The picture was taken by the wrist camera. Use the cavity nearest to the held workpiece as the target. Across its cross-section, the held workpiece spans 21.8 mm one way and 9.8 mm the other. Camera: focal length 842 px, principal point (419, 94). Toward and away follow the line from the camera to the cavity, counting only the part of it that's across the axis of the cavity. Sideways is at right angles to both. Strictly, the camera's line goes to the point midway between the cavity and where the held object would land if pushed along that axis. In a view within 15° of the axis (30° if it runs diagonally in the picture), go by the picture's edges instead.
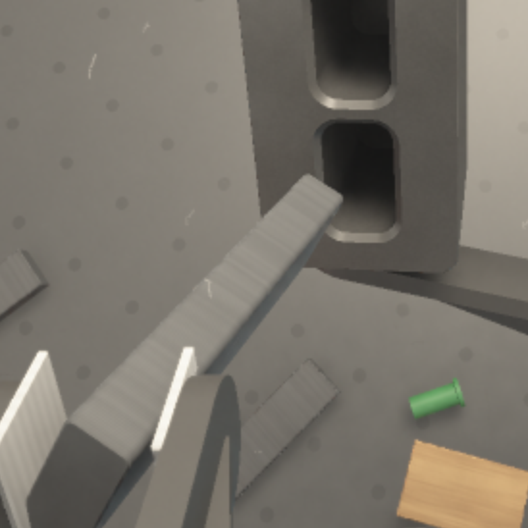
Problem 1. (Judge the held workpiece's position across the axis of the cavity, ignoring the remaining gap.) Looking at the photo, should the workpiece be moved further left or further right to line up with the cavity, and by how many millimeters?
Further right, 8 mm
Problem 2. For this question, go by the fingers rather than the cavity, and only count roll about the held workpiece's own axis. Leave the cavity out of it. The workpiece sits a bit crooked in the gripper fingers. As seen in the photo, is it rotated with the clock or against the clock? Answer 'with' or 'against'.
with
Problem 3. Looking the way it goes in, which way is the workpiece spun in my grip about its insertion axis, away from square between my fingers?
Clockwise
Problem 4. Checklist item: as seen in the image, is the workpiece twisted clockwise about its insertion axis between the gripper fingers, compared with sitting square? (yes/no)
Yes
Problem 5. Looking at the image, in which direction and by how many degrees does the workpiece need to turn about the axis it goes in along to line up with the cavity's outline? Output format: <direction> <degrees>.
counterclockwise 30
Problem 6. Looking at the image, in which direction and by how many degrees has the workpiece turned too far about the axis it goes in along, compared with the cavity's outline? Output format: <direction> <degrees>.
clockwise 30
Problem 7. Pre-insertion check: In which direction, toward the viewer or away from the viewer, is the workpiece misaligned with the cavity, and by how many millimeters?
Away from the viewer, 4 mm
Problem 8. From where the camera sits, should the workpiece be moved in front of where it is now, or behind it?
in front
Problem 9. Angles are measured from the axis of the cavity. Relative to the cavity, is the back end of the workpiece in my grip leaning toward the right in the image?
No
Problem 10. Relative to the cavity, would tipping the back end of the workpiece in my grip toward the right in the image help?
Yes
